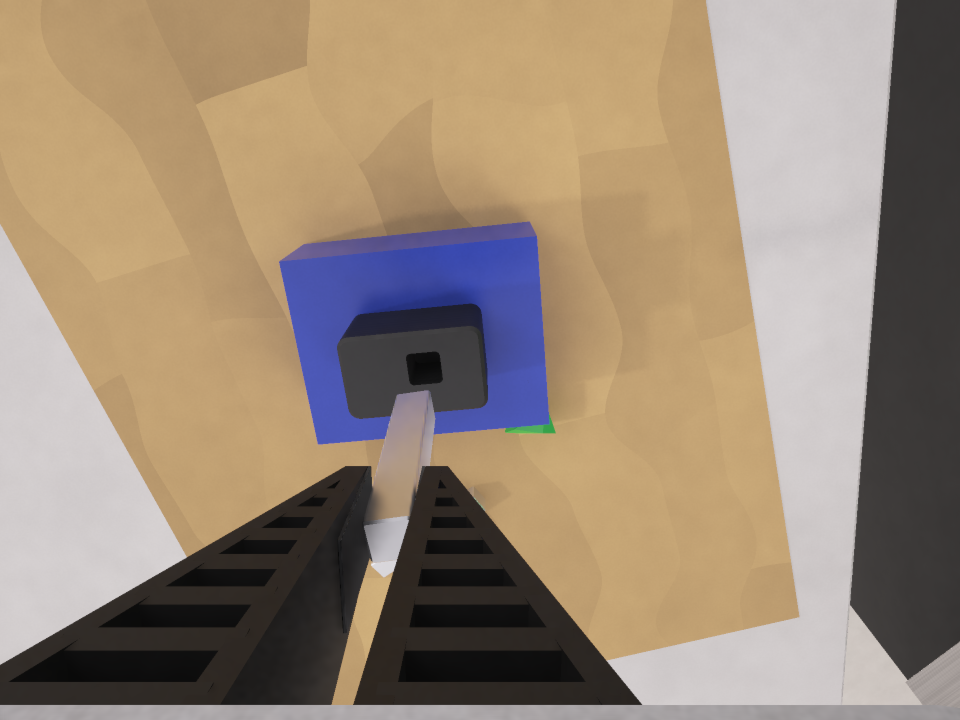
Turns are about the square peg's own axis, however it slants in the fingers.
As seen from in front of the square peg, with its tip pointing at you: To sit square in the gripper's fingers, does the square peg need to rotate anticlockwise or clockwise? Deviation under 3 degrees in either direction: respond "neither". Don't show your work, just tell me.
Anticlockwise
